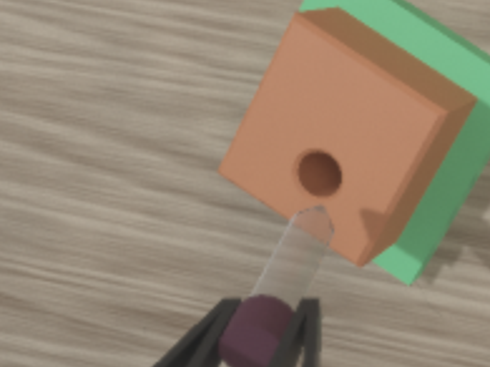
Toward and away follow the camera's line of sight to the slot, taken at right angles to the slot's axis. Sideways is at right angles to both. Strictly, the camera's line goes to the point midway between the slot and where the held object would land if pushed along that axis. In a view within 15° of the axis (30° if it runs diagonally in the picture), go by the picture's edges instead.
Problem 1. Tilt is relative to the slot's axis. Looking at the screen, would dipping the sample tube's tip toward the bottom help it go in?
Yes
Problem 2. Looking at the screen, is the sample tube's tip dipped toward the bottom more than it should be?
No
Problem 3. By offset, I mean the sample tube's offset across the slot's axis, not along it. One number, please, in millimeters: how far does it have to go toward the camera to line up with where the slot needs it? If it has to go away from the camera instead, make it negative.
-4 mm
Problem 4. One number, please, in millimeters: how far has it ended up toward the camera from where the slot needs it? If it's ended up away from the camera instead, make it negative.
+4 mm
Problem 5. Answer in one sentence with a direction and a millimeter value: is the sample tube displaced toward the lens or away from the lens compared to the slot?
It is displaced 4 mm toward the lens.
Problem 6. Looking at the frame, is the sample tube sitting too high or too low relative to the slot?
Too low
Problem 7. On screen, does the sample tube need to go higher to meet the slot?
Yes
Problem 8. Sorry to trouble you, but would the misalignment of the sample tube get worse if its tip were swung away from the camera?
Yes
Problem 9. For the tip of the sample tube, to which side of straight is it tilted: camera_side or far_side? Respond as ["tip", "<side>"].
["tip", "far_side"]
